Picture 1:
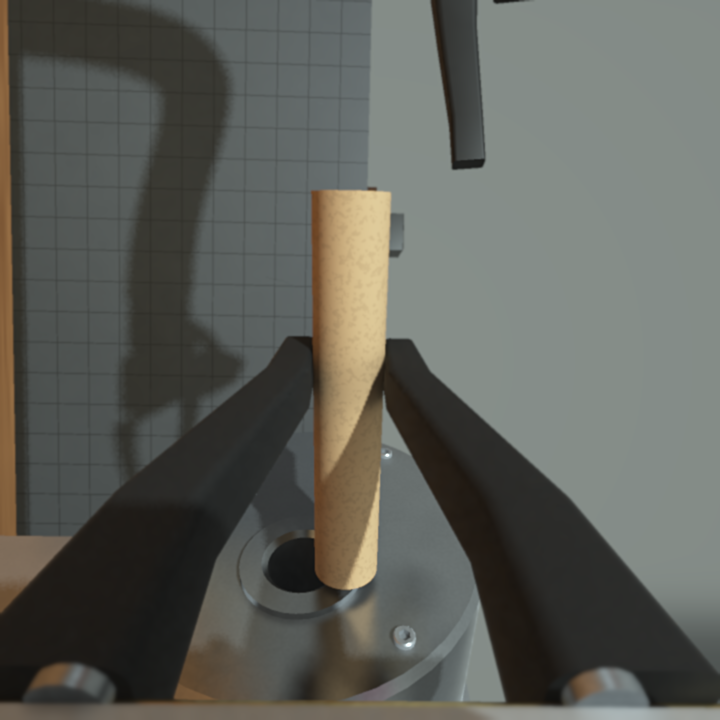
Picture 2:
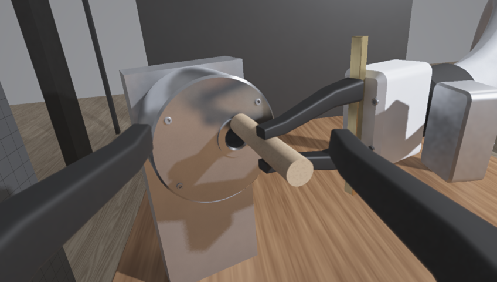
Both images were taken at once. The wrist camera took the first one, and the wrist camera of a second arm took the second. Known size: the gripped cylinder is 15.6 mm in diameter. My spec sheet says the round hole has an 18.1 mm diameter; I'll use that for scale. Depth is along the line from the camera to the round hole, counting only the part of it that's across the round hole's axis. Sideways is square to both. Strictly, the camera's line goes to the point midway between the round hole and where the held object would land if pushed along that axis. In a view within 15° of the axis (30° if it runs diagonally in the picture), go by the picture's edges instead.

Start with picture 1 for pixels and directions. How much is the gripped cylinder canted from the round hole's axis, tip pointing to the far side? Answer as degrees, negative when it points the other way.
-6
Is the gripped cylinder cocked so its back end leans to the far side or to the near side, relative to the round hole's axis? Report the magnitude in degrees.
6 deg to the far side
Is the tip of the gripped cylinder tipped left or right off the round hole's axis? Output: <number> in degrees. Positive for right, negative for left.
0
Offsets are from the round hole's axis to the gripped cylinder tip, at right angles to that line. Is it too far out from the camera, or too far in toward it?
Too far in toward the camera, 4 mm.
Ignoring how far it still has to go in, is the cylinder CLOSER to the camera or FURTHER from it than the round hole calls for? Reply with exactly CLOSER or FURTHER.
CLOSER
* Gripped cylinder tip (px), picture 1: (345, 565)
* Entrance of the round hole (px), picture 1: (302, 558)
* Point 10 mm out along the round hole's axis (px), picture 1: (301, 528)
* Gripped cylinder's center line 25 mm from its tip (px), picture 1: (347, 479)
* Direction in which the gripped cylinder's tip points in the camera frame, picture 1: [-0.02, 0.95, 0.30]
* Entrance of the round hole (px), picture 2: (237, 137)
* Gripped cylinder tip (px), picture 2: (240, 123)
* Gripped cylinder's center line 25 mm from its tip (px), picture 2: (252, 133)
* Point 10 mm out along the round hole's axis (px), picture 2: (243, 141)
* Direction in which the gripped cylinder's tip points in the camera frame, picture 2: [-0.37, -0.33, 0.87]
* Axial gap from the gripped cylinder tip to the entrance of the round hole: 1 mm
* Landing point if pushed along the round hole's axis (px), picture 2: (239, 123)
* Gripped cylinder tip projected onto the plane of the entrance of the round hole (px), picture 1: (345, 568)
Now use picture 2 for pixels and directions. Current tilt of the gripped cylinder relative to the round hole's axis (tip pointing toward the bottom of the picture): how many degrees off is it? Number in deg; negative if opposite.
-4
